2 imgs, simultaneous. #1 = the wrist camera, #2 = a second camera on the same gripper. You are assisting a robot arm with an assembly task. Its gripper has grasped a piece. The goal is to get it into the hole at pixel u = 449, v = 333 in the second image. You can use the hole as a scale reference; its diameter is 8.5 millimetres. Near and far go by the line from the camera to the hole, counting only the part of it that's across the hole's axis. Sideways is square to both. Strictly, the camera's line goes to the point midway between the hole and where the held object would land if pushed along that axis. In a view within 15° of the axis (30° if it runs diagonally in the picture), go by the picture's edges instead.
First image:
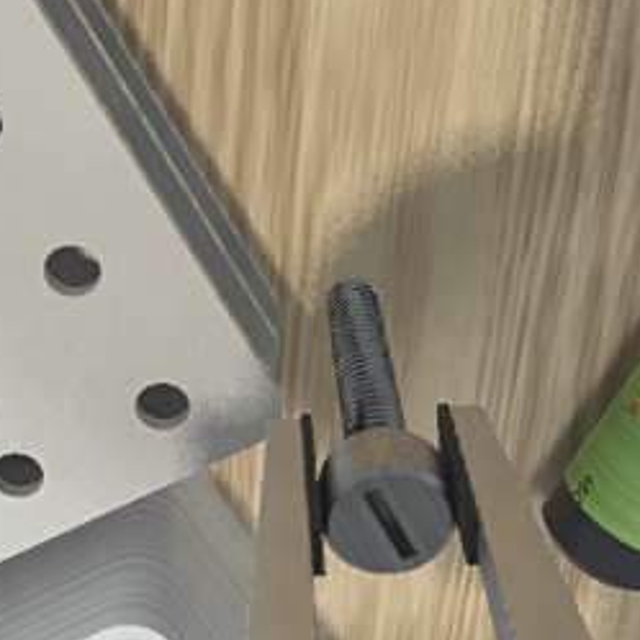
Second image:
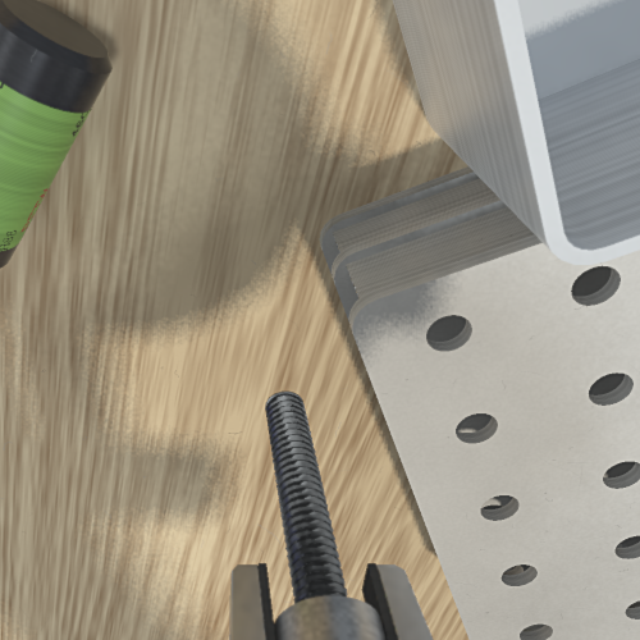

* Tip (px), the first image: [352, 300]
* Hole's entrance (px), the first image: [162, 406]
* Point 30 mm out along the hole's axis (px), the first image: [151, 527]
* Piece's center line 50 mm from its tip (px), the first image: [387, 506]
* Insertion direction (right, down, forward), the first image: [0.00, -0.42, 0.91]
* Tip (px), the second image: [284, 404]
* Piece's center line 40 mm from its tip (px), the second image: [319, 592]
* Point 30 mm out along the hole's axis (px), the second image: [518, 453]
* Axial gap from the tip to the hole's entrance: 1 mm
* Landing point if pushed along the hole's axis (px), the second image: [283, 400]
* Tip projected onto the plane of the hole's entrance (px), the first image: [351, 296]
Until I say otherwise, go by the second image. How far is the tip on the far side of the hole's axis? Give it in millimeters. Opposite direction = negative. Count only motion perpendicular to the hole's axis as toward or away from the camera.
4
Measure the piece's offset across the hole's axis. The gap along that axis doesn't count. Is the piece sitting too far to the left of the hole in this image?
Yes
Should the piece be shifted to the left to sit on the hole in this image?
No
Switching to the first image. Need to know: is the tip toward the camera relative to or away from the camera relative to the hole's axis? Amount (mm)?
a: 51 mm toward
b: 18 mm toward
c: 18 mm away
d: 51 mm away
b
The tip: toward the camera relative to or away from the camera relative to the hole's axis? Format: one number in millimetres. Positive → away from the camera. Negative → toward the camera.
-18
